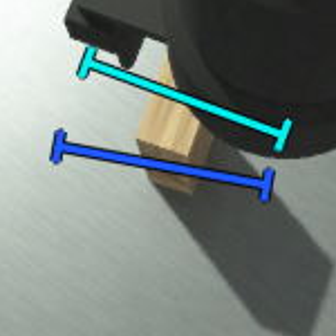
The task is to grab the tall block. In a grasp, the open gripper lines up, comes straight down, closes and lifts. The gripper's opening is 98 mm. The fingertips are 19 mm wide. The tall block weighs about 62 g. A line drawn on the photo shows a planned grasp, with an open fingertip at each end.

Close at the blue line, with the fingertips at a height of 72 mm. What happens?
It's held firmly, and lifts cleanly.
